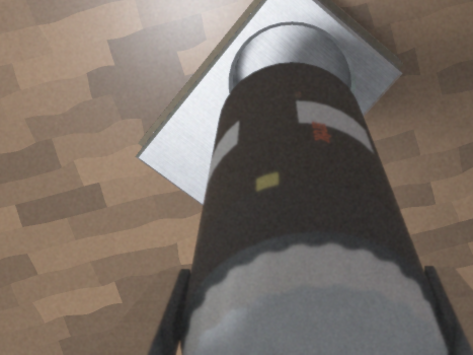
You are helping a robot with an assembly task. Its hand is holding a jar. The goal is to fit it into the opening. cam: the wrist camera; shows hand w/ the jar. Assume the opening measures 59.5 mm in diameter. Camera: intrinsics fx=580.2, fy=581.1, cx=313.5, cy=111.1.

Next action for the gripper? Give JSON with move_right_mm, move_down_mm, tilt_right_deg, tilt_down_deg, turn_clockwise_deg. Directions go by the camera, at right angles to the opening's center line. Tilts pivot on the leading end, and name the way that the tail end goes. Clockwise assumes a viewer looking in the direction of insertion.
{"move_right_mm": 0.0, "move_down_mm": -2.0, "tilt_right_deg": -3, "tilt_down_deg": -6, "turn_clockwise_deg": 0}
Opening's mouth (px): (292, 85)
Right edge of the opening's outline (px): (351, 85)
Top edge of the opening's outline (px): (291, 25)
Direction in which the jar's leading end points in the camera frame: [-0.08, -0.39, 0.92]

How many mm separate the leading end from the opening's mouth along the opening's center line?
Unclear when looking along the axis: about 37 to 67 mm. A look from the side would help.
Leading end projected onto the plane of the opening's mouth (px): (292, 89)
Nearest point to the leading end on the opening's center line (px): (290, 124)
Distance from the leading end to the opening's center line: 2.0 mm
